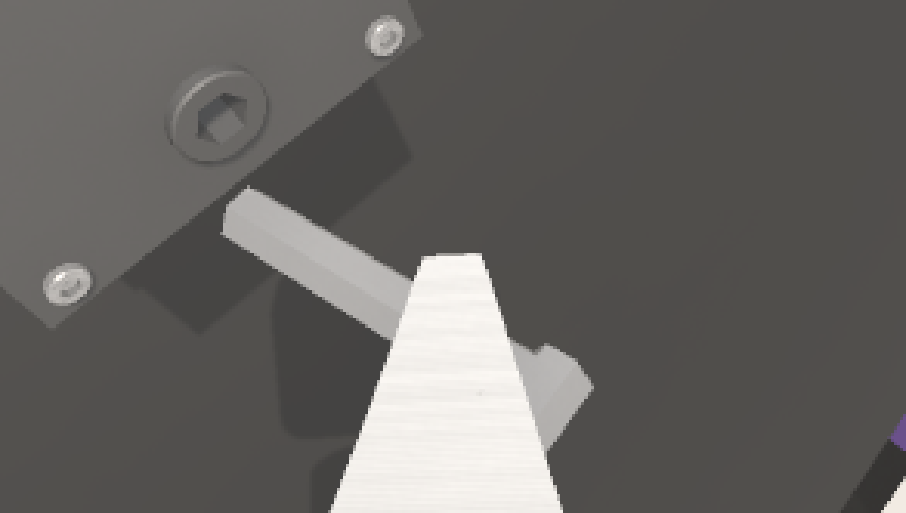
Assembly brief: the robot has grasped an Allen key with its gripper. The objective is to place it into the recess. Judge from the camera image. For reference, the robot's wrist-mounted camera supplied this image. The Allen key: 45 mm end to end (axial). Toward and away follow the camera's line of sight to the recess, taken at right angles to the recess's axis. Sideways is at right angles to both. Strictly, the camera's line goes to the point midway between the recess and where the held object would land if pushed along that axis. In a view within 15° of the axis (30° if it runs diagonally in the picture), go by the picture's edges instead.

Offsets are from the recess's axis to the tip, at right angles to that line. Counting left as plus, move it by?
-5.8 mm
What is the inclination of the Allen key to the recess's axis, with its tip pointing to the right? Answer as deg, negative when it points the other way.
-14
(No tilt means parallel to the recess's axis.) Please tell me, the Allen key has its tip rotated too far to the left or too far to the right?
Too far to the left.
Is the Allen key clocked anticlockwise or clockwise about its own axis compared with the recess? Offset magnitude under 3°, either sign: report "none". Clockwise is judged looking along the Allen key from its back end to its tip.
Clockwise
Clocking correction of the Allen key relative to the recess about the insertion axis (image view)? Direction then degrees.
CCW 11 deg
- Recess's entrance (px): (222, 118)
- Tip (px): (240, 212)
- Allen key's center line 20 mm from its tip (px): (372, 292)
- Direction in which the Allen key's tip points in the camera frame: [-0.80, -0.37, 0.48]
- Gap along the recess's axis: 1.51 cm
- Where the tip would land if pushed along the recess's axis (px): (181, 144)
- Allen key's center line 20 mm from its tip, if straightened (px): (335, 320)
